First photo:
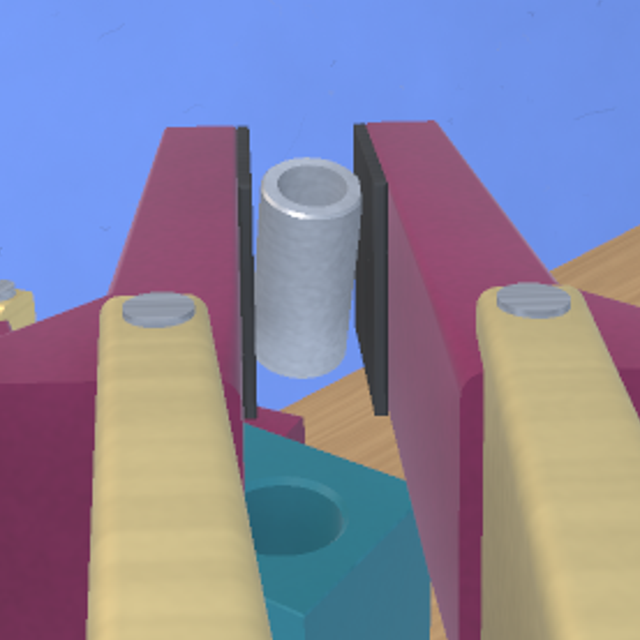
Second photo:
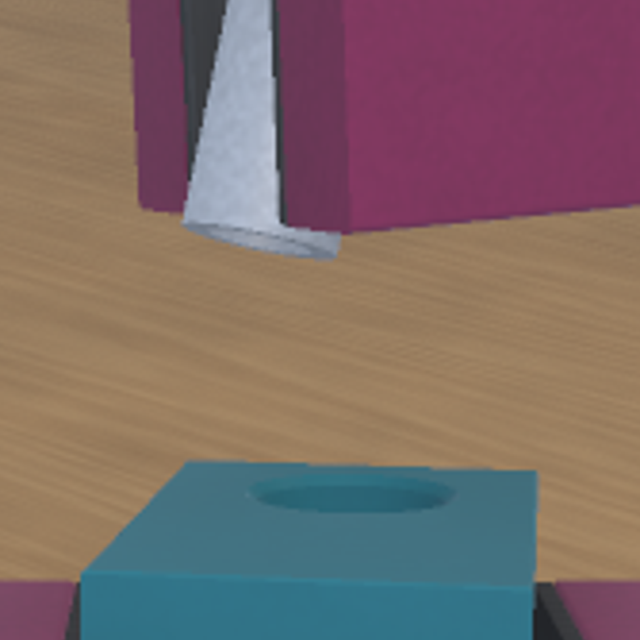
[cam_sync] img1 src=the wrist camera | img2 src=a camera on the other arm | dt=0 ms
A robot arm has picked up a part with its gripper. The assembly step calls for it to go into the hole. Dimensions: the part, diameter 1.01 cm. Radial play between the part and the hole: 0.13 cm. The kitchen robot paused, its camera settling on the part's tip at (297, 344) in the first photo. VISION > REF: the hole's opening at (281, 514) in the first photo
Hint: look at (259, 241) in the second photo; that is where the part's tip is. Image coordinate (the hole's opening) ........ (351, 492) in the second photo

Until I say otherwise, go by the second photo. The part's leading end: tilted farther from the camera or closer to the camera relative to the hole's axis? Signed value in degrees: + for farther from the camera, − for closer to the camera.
-11
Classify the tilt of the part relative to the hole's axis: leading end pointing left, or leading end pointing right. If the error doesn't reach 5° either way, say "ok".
Left
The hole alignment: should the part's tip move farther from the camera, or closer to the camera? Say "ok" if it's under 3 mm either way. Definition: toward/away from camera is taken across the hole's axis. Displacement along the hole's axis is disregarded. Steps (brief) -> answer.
The second photo: leading end at (259, 241), hole at (351, 492)
The first photo: leading end at (297, 344), hole at (281, 514)
Let g be the gap along the axis, d the offset away from the second photo's camera, and s the offset to the right in the second photo
s ≈ -6.2 mm
In the second photo it looks 15.8 mm out along the axis: 0.98 g + 0.18 d = 15.8
In the first photo it looks 2.1 mm across the axis (right is positive): 0.88 d - 0.48 s = 2.1
Solving: g = 16.3 mm, d = -1.0 mm
Answer: ok
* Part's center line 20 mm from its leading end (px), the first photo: (312, 189)
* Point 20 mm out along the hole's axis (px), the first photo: (277, 339)
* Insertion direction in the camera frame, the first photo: [0.03, 0.97, 0.25]
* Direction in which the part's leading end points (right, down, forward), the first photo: [-0.05, 0.87, 0.50]
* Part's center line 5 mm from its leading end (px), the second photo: (275, 164)
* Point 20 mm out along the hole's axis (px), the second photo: (357, 183)
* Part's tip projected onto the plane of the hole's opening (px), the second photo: (256, 494)
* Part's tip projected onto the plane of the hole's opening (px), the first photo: (300, 481)
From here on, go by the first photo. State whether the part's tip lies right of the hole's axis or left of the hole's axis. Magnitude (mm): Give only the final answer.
Right, 2.0 mm
